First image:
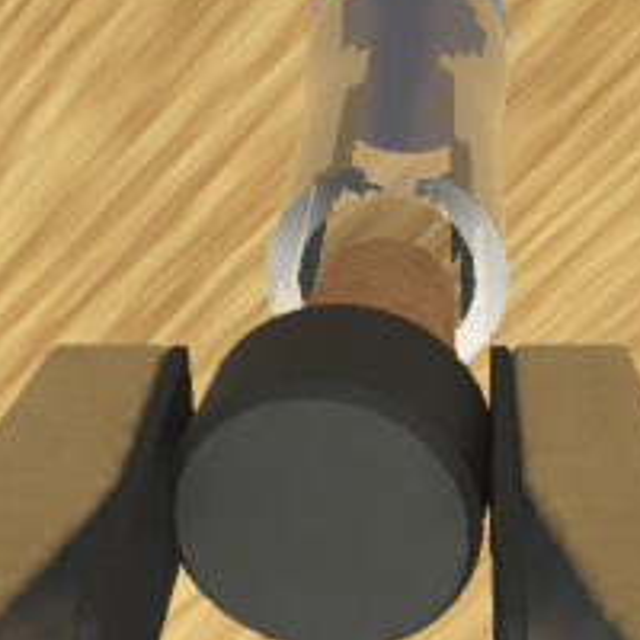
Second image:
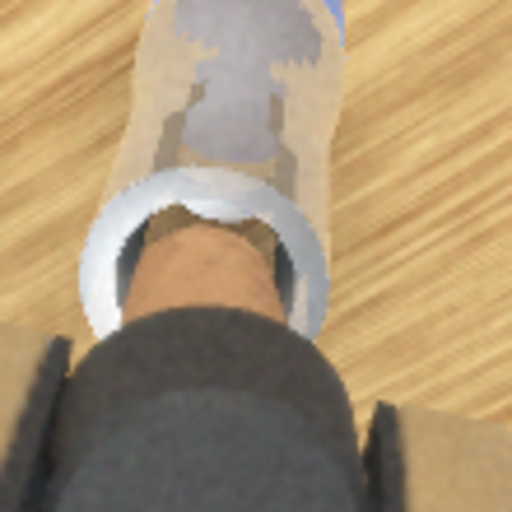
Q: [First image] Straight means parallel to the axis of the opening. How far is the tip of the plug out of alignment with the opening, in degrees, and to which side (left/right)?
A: 5 degrees, right

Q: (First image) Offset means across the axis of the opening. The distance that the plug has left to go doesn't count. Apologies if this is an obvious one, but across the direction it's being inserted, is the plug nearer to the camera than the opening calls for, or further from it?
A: further

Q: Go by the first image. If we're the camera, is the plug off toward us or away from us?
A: away from us

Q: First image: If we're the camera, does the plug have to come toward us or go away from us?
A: toward us
